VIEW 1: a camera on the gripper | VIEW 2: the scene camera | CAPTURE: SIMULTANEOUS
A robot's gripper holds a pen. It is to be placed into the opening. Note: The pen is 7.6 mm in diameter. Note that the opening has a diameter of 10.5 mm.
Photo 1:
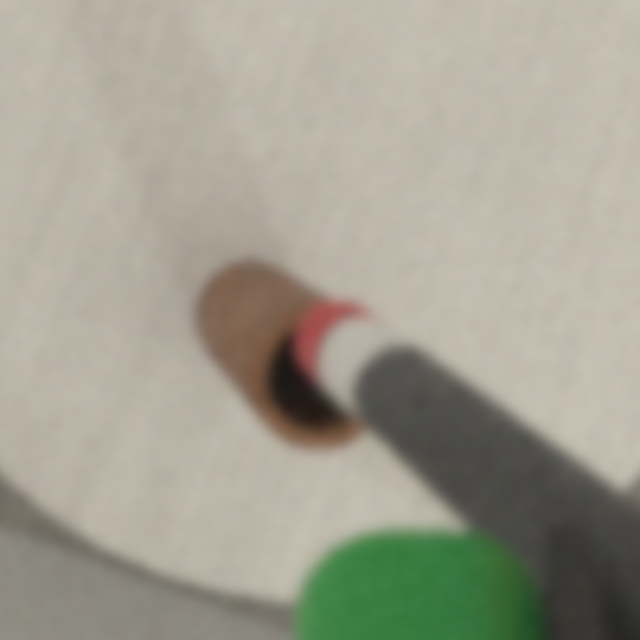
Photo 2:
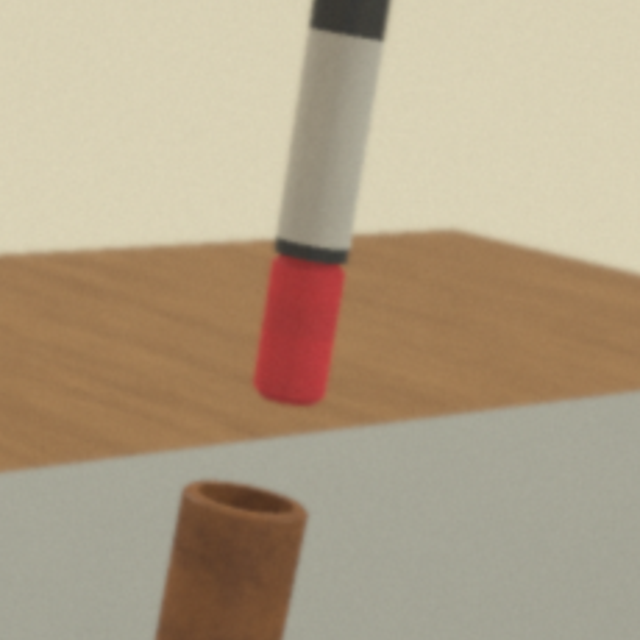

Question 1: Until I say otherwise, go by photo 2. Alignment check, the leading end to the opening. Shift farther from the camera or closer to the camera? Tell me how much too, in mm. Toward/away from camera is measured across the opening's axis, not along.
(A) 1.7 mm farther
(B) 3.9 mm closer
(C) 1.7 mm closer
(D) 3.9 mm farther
D
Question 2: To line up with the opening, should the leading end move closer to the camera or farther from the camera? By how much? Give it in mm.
3.9 mm farther
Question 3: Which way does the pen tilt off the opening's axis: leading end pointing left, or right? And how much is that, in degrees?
2° right
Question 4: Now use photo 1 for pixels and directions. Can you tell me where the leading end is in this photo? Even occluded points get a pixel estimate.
[337, 340]
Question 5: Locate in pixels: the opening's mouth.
[320, 377]
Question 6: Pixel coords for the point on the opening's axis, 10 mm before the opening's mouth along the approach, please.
[332, 388]
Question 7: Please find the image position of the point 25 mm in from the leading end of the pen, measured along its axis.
[379, 375]
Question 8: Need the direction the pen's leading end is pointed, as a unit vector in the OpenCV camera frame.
[-0.17, 0.05, 0.98]
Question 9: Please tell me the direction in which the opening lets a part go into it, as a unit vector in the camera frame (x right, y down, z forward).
[-0.15, 0.08, 0.98]
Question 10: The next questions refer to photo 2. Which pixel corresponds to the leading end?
[287, 400]
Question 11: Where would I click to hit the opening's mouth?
[246, 498]
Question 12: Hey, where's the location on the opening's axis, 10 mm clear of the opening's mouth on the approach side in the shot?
[263, 407]
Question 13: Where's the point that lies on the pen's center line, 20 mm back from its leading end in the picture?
[318, 204]
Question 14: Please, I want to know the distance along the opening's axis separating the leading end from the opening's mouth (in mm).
12.1
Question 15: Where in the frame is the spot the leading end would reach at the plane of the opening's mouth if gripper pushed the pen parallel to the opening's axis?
[265, 511]
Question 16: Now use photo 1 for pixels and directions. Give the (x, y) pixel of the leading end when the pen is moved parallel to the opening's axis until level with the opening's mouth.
[322, 329]
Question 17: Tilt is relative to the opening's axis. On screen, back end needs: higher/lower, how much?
Higher, 2°
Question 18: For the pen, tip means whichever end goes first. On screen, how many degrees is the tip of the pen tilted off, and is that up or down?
2°, up
